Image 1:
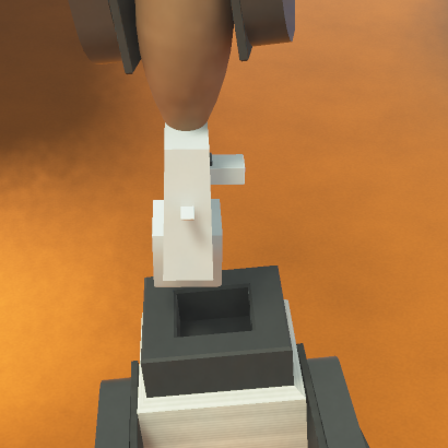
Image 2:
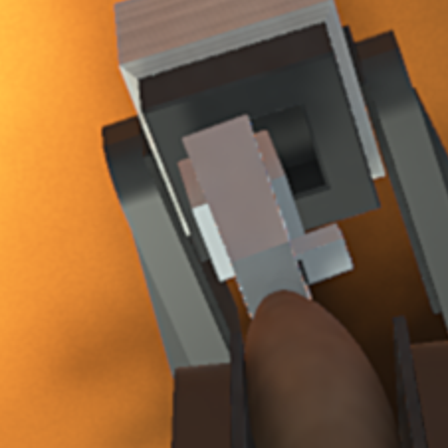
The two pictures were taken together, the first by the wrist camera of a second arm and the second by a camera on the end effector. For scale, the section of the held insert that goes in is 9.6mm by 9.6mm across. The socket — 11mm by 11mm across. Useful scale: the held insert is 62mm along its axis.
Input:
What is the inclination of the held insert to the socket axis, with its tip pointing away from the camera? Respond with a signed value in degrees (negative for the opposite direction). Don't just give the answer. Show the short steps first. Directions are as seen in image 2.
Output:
Tip at (234, 180)
30 mm back along its center line: (300, 364)
If it were straight, that would be at (268, 367)
The difference has a component of 4.2 px further from the camera
At about 8.49 px/mm, that's 4.2 / 8.49 = 0.5 mm
Its rear end leans asin(0.5 / 30) = 1° that way, so its tip points nearer to the camera
So: -1
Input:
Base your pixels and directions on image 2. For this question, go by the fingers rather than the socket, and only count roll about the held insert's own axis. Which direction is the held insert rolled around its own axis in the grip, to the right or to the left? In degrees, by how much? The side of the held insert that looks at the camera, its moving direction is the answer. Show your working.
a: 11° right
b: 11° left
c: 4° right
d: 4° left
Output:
Across its tip, its midline runs from (193, 195) to (275, 165)
Square in the fingers, that would run from (191, 188) to (277, 171)
So it's rolled about 11° to the left
So: b
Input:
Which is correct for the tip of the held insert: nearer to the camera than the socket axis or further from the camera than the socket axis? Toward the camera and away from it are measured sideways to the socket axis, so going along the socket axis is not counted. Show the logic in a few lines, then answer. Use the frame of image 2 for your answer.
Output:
Image 2: tip at (234, 180), socket at (265, 162)
Image 1: tip at (187, 268), socket at (213, 309)
Let g be the gap along the axis, d the offset away from image 2's camera, and s the offset to the right in image 2
s ≈ -3.5 mm
In image 2 it looks 1.1 mm out along the axis: 0.56 g + 0.83 d + 0.02 s = 1.1
In image 1 it looks 6.4 mm out along the axis: 0.81 g - 0.59 d - 0.09 s = 6.4
Solving: g = 5.7 mm, d = -2.5 mm
So: Nearer
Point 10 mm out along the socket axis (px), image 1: (207, 252)
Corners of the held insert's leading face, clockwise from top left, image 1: (156, 251), (217, 250), (219, 286), (155, 287)
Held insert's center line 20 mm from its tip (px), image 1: (186, 145)
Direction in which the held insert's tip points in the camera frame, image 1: [0.01, 0.79, 0.61]
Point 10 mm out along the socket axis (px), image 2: (276, 215)
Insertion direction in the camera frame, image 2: [-0.13, -0.57, 0.81]
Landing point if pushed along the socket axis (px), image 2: (229, 150)
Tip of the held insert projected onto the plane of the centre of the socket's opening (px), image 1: (191, 300)
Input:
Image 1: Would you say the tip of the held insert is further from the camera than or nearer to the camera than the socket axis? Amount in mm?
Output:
3.0 mm further
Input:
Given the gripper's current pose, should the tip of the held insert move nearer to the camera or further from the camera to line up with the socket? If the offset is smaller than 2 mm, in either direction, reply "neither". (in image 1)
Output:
Nearer
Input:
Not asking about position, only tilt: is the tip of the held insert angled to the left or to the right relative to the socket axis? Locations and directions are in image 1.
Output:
Left
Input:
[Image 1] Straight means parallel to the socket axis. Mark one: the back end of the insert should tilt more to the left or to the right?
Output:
left
